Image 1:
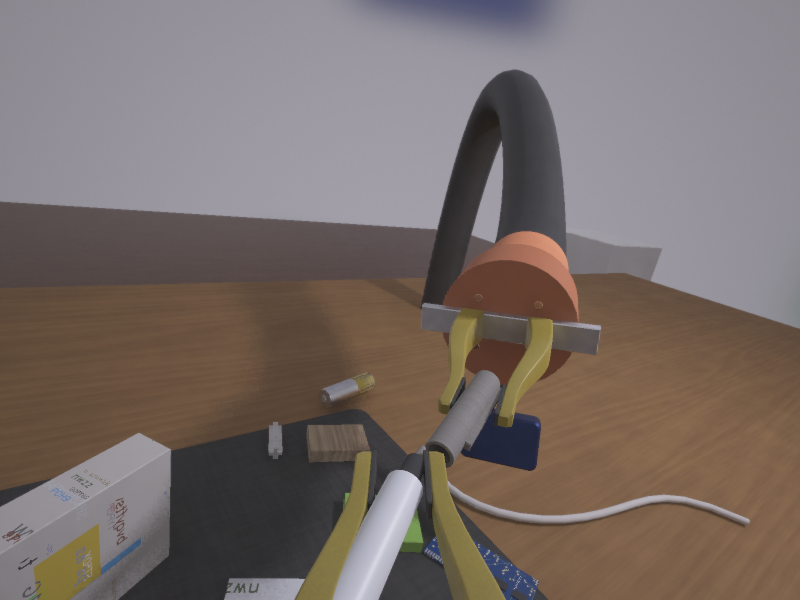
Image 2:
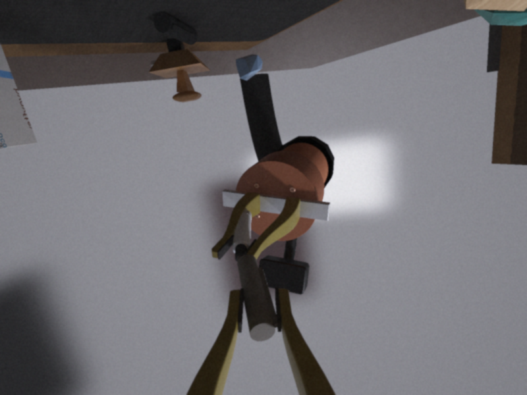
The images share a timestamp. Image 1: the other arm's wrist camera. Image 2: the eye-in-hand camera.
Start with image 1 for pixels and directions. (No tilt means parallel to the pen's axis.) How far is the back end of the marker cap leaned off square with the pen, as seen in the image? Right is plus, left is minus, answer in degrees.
8°

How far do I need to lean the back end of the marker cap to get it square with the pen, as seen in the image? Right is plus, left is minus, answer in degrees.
-8°

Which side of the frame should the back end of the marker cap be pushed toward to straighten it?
Left

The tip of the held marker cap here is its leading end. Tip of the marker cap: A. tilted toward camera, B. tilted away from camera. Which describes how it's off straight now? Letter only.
B

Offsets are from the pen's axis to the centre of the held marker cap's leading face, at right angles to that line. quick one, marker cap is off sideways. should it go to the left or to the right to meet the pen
to the left

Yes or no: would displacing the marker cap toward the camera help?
Yes
